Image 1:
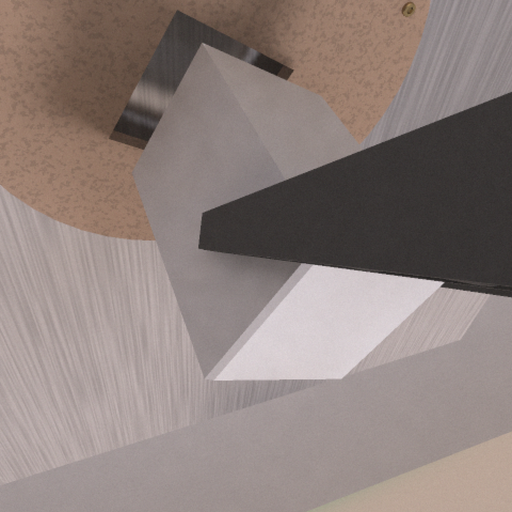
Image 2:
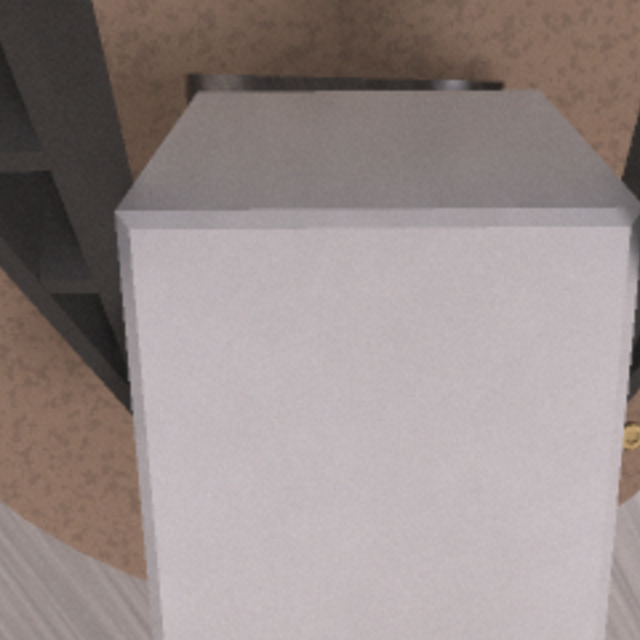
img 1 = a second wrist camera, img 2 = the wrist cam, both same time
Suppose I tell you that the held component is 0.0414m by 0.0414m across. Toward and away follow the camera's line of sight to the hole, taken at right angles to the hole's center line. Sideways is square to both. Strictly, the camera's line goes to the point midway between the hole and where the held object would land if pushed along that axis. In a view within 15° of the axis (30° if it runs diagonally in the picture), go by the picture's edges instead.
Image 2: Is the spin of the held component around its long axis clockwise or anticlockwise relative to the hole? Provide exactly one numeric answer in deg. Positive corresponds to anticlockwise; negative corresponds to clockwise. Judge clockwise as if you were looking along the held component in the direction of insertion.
2

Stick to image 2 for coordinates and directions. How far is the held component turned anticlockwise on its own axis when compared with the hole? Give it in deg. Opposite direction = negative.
2

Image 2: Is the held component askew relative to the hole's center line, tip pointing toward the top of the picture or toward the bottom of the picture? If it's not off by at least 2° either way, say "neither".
neither
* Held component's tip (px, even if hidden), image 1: [226, 131]
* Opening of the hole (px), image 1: [203, 103]
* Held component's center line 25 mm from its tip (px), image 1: [258, 188]
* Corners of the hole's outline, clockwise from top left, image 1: [177, 9], [294, 70], [222, 174], [108, 138]
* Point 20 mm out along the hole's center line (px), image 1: [224, 144]
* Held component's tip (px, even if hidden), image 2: [369, 260]
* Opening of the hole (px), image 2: [342, 240]
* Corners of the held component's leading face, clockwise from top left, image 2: [209, 101], [528, 98], [512, 404], [226, 406]
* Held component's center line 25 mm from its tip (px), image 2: [371, 314]
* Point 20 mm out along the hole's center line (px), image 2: [341, 276]
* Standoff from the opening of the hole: 12 mm
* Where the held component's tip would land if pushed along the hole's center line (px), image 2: [368, 239]
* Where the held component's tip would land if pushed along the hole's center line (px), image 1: [213, 107]
